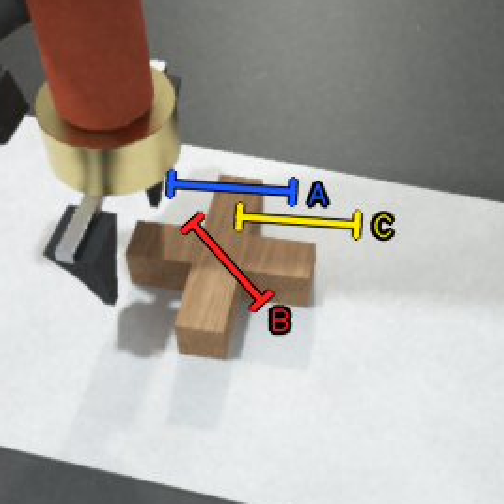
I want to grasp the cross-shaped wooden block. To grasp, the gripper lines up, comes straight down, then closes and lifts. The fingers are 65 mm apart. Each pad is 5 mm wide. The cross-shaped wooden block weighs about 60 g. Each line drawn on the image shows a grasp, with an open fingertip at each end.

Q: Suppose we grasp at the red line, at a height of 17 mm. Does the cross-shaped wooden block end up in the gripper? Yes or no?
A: Yes
